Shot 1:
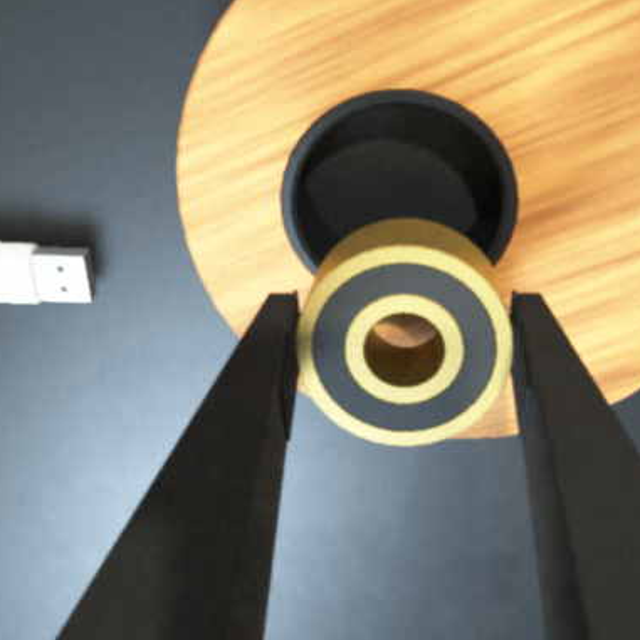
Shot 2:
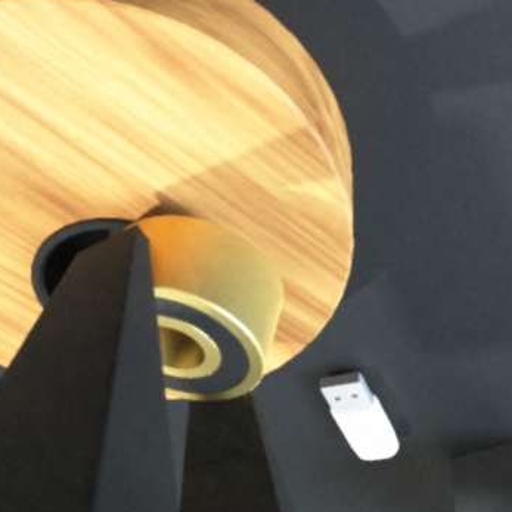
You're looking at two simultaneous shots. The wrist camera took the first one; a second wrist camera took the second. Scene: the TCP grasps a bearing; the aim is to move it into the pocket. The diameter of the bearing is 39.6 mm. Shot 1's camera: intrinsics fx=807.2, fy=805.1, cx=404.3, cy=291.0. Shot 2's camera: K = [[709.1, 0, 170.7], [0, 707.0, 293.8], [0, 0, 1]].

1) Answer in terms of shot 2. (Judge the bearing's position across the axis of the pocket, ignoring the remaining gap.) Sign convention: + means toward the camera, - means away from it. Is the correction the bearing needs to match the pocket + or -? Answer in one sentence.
The correction is -.
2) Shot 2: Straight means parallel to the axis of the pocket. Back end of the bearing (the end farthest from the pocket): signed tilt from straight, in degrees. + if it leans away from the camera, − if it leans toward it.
7°
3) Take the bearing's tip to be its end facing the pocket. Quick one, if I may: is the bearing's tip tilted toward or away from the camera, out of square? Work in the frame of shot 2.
Toward
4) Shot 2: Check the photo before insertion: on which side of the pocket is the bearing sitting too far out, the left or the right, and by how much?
The right, 15.0 mm
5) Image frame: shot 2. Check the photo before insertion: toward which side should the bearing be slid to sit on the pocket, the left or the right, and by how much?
The left, 15.0 mm
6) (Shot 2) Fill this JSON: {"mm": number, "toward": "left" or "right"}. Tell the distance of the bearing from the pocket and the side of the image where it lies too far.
{"mm": 15.0, "toward": "right"}
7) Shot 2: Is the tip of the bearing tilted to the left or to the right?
The tip is tilted to the right.
